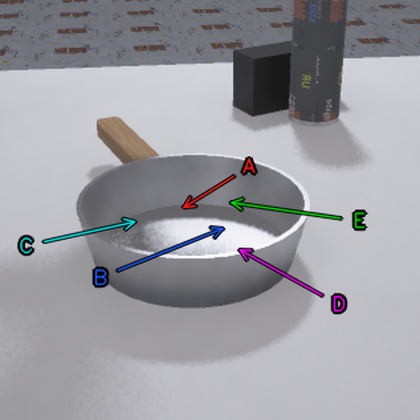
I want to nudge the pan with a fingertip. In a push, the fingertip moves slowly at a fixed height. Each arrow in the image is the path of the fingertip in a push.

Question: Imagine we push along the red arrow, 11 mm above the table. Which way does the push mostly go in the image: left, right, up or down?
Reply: left

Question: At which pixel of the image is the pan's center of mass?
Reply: (190, 230)

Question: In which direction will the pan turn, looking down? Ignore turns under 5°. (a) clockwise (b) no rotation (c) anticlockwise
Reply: c
